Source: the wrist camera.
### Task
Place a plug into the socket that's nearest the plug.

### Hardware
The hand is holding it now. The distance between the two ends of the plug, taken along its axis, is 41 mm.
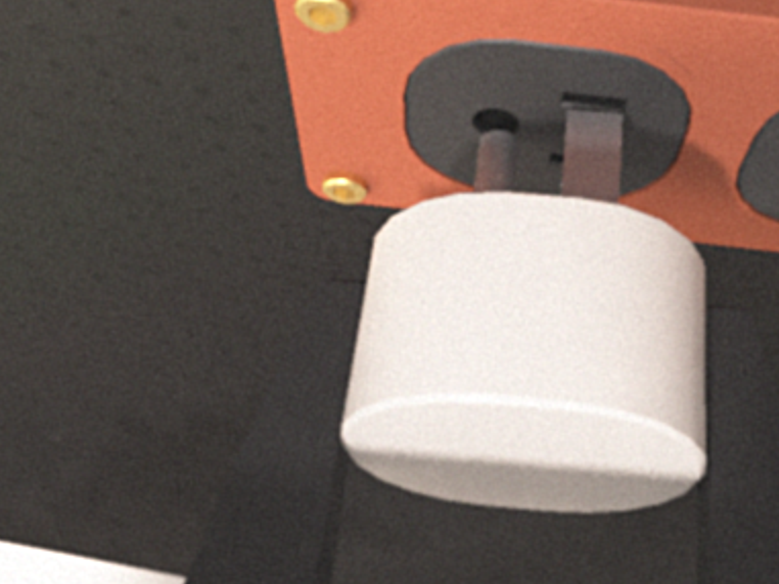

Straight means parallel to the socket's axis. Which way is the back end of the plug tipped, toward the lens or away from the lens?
Toward the lens

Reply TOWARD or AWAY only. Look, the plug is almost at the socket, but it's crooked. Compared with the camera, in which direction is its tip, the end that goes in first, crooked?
AWAY

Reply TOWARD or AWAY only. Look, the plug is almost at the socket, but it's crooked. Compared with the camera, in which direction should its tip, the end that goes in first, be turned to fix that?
TOWARD

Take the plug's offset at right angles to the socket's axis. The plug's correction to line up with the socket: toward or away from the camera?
Toward

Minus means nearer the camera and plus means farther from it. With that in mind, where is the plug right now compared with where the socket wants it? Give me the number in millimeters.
+0.8 mm

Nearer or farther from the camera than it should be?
farther

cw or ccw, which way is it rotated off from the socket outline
ccw

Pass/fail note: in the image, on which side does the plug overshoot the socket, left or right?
Right
